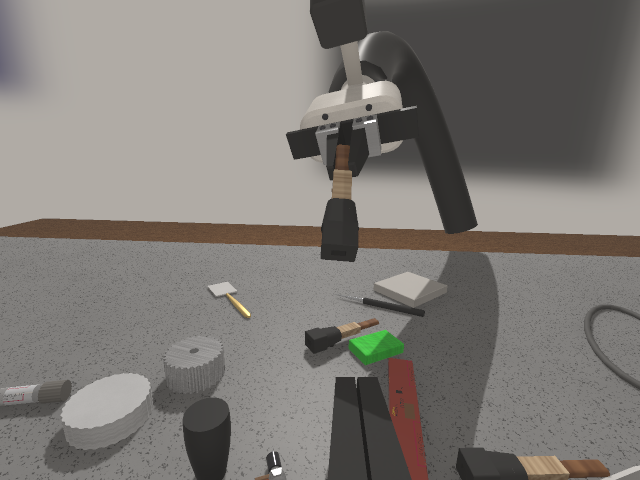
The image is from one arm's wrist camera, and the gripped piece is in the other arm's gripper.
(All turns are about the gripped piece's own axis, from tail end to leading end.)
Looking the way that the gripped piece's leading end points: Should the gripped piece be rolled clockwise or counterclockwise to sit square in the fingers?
clockwise

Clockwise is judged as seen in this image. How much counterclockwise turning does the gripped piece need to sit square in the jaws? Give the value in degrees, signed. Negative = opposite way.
18.5
